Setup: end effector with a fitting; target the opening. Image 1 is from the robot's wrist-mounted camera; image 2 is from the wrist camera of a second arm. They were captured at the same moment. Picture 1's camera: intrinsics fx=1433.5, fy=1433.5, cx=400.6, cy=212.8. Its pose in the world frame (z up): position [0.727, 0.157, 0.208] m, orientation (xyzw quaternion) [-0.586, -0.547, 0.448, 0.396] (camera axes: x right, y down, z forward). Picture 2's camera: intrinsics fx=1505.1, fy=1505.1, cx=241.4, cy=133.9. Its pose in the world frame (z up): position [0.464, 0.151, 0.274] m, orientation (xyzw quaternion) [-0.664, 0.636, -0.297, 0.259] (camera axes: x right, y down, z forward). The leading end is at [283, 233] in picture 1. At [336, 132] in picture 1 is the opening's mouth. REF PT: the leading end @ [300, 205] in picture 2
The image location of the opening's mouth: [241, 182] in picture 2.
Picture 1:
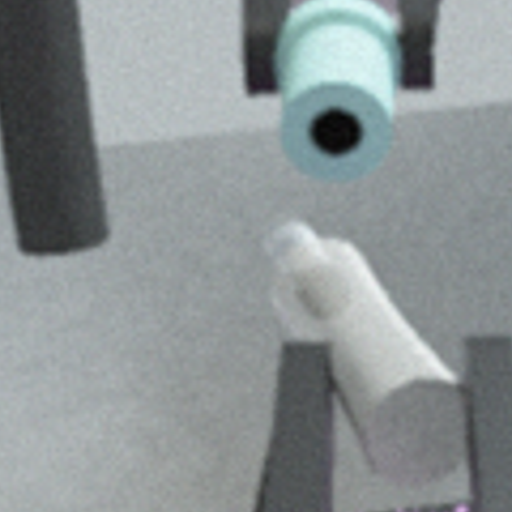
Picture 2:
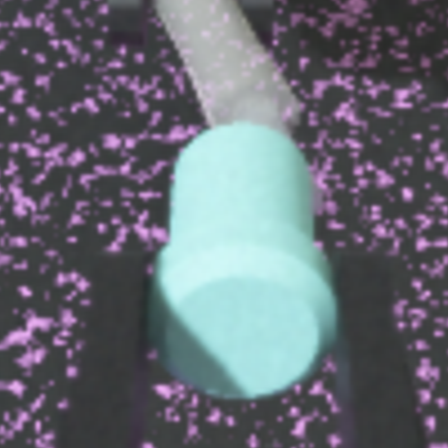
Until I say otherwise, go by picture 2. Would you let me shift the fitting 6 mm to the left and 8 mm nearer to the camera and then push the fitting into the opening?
No. Swing the fitting's tail end 17° to the right and 9° further from the camera, pivoting on its leading end. Then make that move, and push it straight in.
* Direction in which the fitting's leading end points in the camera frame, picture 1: [-0.32, -0.34, 0.89]
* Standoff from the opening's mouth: 9 mm
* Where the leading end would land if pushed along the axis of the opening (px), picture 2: [303, 253]
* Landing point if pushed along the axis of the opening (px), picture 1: [287, 196]
